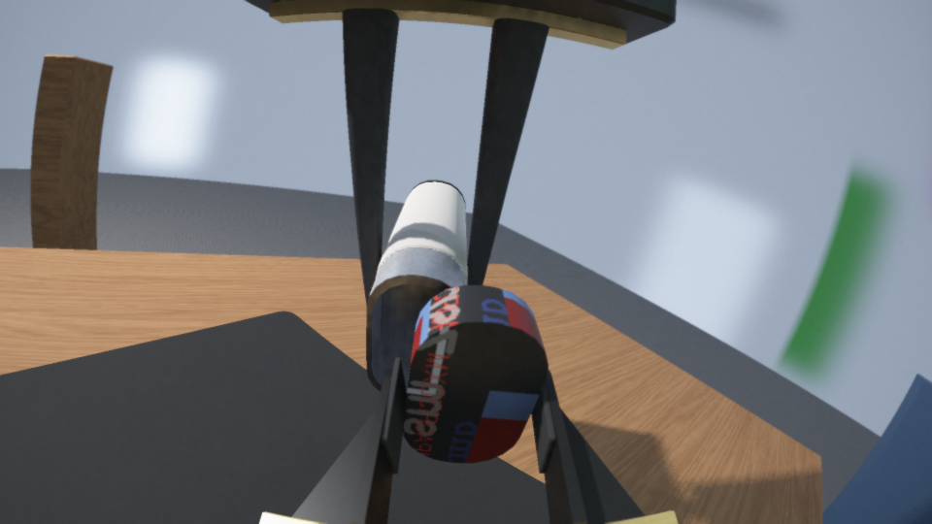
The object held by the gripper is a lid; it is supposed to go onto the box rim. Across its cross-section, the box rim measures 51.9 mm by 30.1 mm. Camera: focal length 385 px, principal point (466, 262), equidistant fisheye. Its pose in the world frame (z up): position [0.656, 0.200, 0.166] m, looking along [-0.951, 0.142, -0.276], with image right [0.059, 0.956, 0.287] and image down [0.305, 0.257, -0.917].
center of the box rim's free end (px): (413, 347)
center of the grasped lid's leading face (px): (468, 364)
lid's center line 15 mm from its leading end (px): (470, 399)
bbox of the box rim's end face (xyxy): [366, 274, 466, 402]
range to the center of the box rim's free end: 12.3 cm
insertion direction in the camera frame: [-0.01, -0.45, 0.89]
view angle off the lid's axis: 42 degrees
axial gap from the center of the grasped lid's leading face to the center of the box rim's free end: 4 mm
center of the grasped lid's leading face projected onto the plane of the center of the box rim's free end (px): (468, 355)
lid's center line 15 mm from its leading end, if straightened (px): (469, 399)
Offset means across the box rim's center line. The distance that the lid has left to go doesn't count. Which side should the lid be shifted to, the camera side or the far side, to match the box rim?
The camera side, 2 mm.
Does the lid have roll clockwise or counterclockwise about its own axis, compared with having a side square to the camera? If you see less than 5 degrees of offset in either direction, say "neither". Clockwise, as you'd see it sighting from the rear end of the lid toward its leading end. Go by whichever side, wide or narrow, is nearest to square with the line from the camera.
clockwise
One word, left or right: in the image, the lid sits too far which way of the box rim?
right
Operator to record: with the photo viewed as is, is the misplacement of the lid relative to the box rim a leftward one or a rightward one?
Rightward
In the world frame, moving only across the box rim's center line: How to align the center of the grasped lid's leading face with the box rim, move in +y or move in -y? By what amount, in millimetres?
-y, 18 mm
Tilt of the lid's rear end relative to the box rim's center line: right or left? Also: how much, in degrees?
right, 1 degree
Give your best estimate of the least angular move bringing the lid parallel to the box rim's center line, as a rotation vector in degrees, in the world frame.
[0, 0, -1]
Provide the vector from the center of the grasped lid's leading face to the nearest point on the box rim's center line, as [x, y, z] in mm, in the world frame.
[-0.3, -17.6, -1.8]
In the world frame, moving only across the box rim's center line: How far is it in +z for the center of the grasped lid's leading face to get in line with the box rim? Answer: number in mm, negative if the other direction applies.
-2
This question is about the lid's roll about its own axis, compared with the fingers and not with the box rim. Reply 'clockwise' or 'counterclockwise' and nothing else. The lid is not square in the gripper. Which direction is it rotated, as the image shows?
clockwise
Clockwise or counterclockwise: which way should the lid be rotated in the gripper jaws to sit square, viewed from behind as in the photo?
Counterclockwise
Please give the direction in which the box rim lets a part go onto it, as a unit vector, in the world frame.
[-0.99, 0.00, 0.16]
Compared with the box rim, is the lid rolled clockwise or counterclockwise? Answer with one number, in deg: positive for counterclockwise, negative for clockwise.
-2
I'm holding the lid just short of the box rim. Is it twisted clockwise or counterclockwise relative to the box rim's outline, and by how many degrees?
Clockwise, 2 degrees.
